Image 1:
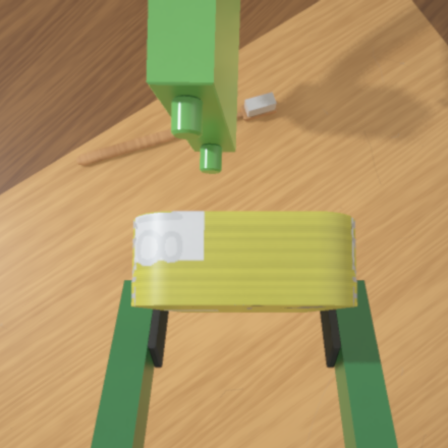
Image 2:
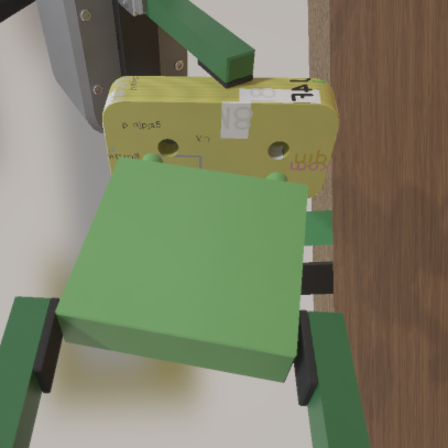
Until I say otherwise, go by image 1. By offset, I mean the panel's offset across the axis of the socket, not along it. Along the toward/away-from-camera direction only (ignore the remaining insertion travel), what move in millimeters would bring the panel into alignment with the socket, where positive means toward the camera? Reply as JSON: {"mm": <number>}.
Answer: {"mm": -1.9}

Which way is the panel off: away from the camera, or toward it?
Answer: toward

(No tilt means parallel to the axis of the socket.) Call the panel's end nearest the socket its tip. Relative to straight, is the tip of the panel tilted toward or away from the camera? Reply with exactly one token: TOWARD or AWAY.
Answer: AWAY

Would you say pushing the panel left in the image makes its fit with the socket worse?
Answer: Yes
